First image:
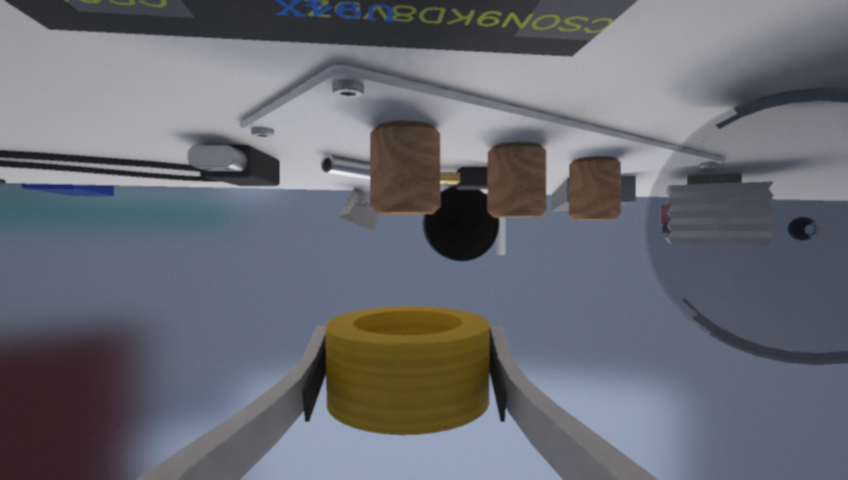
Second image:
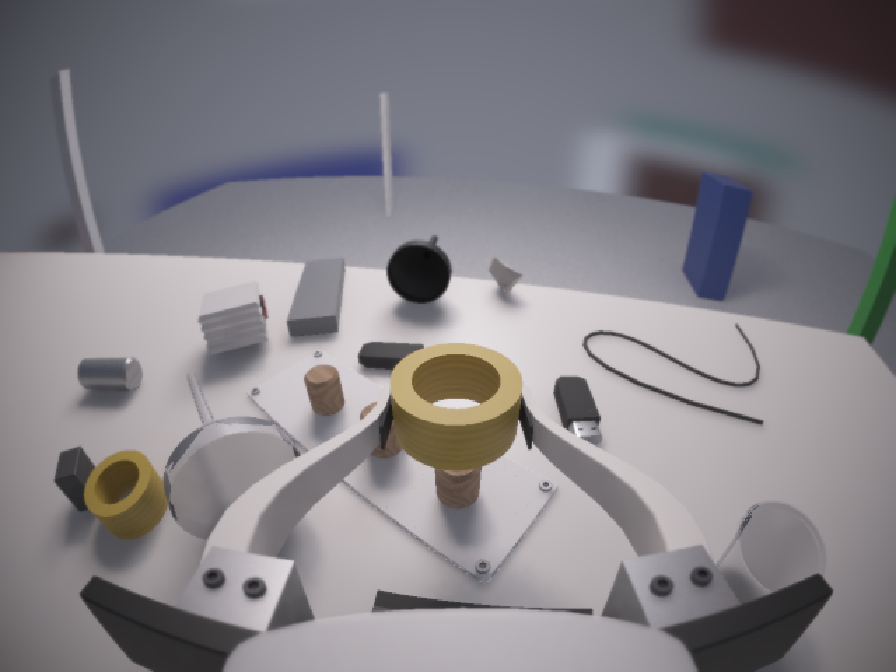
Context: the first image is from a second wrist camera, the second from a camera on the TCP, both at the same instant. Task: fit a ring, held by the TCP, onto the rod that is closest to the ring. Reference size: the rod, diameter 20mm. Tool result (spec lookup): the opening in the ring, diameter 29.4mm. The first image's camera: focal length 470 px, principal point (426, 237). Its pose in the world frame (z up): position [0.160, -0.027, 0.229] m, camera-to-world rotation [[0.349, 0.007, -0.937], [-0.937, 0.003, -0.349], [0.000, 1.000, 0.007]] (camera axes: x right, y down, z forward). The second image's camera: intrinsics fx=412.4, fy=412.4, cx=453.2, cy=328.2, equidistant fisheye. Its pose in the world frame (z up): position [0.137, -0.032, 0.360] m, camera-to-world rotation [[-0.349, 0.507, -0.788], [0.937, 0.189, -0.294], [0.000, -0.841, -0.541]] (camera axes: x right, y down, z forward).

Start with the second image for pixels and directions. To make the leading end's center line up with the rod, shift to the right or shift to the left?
right

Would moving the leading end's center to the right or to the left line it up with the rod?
right

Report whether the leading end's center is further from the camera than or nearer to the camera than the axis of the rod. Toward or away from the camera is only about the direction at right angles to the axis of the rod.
nearer

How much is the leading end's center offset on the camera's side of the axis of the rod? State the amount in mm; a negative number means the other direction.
7.2

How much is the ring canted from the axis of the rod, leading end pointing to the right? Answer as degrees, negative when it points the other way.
0

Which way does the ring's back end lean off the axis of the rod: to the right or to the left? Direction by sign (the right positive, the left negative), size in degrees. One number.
0

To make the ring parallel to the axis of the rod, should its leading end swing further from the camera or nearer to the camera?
further
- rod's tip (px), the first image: (405, 213)
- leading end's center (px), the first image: (408, 321)
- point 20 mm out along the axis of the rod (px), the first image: (405, 283)
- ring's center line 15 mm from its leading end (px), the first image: (408, 376)
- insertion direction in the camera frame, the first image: [0.00, -1.00, -0.01]
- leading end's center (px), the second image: (456, 424)
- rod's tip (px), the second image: (458, 460)
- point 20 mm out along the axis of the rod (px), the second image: (458, 428)
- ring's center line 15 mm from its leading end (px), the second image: (456, 392)
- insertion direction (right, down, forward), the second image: [0.00, 0.84, 0.54]
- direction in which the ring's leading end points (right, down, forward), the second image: [0.00, 0.86, 0.51]
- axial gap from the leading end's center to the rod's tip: 29.5 mm
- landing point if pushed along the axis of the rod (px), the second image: (455, 474)
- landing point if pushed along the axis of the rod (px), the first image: (408, 212)
